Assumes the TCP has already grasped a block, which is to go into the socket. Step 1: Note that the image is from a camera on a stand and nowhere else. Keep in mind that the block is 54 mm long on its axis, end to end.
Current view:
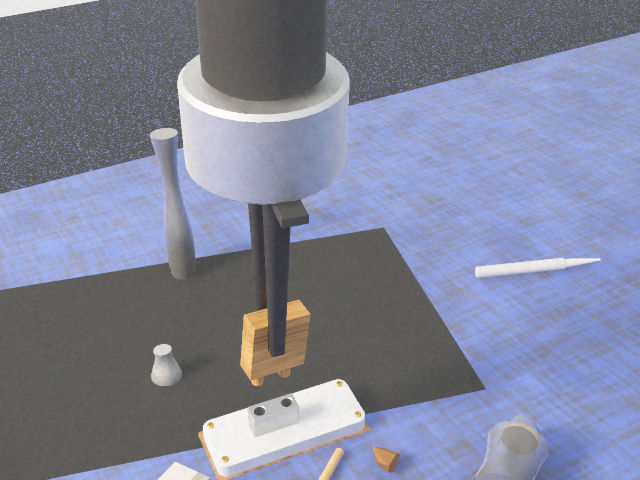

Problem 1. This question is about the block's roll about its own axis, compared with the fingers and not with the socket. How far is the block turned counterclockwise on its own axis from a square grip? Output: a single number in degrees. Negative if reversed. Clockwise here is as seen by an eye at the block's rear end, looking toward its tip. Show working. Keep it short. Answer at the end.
Across its tip, its midline runs from (252, 384) to (289, 372)
Square in the fingers, that would run from (250, 381) to (290, 375)
So it's rolled about 11° counterclockwise
=> 11

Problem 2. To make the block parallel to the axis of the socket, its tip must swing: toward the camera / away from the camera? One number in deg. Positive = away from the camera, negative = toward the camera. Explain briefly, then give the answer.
If it were straight, the block would be seen about 43° from end-on
It's seen about 45° from end-on
Its rear end leans 45 - 43 = 2° away from the camera, so its tip points toward the camera
=> 2

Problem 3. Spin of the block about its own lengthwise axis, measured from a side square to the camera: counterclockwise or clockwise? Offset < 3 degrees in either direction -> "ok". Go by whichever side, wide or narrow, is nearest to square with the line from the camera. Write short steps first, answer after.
Across its tip, its midline runs from (252, 384) to (289, 372)
Square to the camera, that would run from (250, 376) to (291, 380)
So it's rolled about 31° counterclockwise
=> counterclockwise

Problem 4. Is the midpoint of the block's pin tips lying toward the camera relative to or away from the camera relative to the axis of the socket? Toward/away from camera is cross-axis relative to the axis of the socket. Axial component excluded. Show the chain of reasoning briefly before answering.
Tip at (270, 378), socket at (273, 406)
Gap along the axis ≈ 30.0 mm
Pushed straight in, it lands at (271, 409)
Its miss has a component of 3.4 px toward the camera
Scale that way ≈ 1.18 px/mm
Offset = 3.4 / 1.18 = 2.9 mm
=> toward
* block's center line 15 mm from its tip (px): (272, 361)
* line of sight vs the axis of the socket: 41 degrees
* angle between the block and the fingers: 6 degrees
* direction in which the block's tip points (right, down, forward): [-0.11, 0.80, 0.59]
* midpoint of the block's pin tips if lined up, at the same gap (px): (272, 374)
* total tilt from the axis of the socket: 6 degrees
